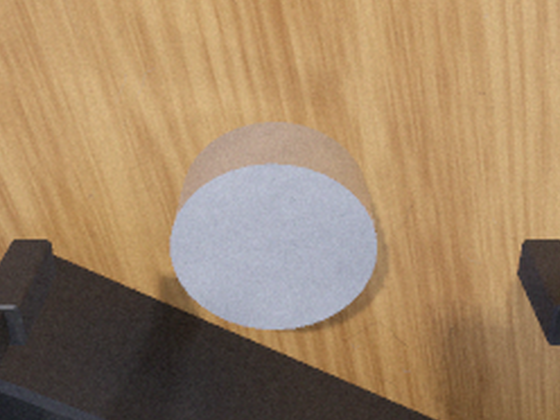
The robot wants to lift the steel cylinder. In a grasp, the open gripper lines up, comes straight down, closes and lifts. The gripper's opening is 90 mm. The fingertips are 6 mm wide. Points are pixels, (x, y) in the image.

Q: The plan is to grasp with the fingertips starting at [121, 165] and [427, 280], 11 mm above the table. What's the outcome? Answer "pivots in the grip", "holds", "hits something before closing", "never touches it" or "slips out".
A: holds
